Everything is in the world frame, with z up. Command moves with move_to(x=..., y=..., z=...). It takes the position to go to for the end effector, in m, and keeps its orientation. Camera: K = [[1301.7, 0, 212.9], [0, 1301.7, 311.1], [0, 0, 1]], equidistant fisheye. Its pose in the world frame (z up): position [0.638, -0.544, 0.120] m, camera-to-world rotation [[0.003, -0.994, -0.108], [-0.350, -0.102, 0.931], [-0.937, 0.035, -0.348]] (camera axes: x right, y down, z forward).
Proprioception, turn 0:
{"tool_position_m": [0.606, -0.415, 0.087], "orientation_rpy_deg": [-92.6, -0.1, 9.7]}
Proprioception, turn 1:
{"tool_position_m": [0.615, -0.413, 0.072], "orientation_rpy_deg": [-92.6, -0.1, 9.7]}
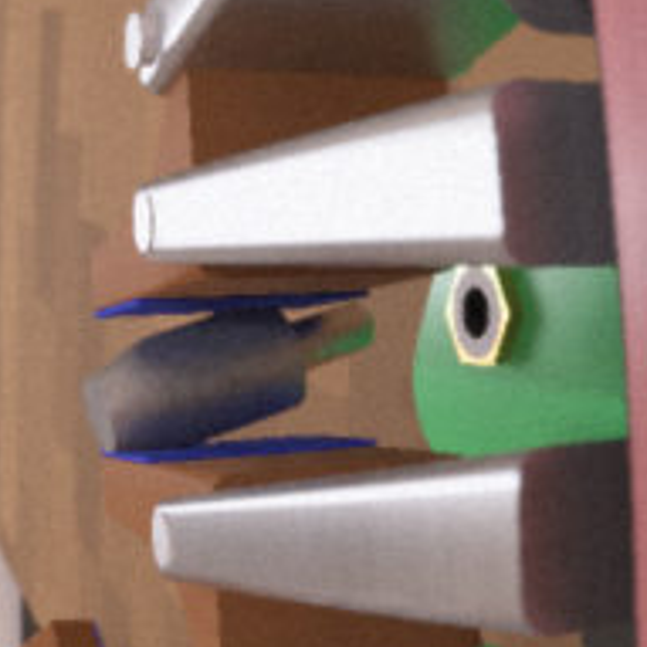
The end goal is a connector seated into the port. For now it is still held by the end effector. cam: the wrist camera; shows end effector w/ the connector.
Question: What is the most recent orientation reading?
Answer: [-92.6, -0.1, 9.7]

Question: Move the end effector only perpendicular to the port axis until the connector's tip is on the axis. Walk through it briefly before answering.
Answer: Now at [0.615, -0.413, 0.072]
Move by [0.001, -0.004, 0.000]
x: 0.615 + 0.001 = 0.616
y: -0.413 - 0.004 = -0.417
z: 0.072 + 0.000 = 0.072
Answer: move_to(x=0.616, y=-0.417, z=0.072)

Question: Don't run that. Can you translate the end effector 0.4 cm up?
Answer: move_to(x=0.615, y=-0.413, z=0.076)
